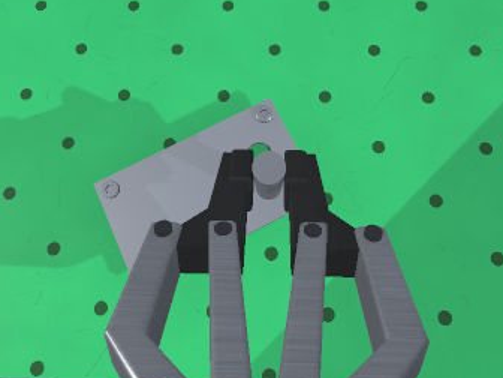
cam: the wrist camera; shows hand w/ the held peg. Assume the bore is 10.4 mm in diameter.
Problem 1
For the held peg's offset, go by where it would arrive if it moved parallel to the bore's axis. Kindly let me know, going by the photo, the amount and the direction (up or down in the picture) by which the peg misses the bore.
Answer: Down, 14.0 mm
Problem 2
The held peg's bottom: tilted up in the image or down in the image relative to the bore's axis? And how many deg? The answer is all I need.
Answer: Up, 3 degrees
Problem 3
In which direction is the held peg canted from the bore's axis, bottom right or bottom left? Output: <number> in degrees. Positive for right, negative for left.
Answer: -2
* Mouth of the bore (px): [259, 155]
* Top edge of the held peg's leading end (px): [268, 174]
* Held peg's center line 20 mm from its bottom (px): [268, 180]
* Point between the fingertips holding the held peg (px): [269, 165]
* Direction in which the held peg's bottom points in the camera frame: [0.01, 0.24, 0.97]
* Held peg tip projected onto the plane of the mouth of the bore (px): [269, 190]
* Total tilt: 3 degrees
